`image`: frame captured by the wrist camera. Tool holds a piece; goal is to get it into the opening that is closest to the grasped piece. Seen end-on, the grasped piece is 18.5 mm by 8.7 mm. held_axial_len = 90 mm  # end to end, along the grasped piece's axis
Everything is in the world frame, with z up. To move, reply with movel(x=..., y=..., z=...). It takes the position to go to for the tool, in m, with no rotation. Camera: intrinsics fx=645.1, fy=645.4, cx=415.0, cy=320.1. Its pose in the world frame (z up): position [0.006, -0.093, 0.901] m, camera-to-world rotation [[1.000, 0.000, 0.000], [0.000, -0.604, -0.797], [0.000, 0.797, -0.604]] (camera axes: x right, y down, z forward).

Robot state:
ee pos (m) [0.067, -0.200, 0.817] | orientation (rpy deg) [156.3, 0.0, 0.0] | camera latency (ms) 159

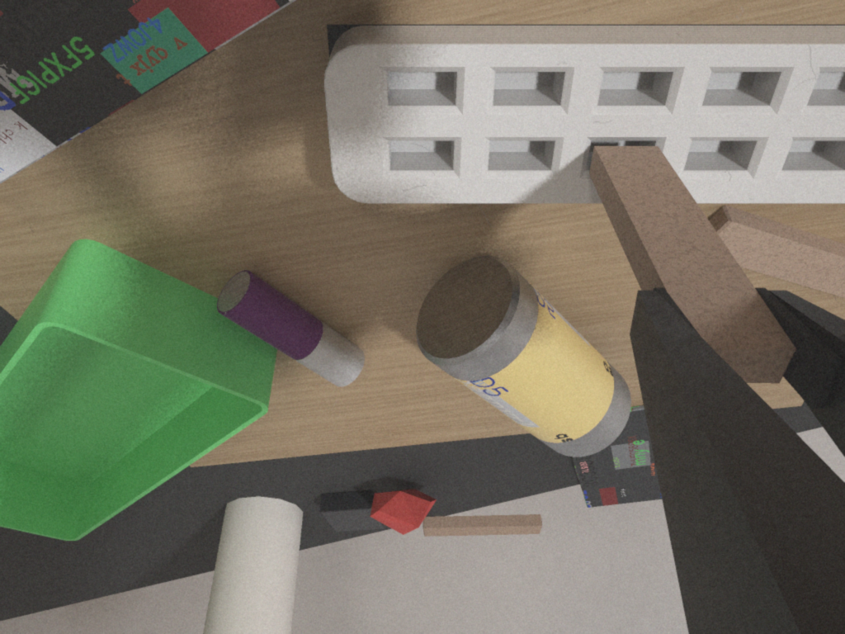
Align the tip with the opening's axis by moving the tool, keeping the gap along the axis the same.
movel(x=0.067, y=-0.200, z=0.817)
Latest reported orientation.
[156.3, 0.0, 0.0]
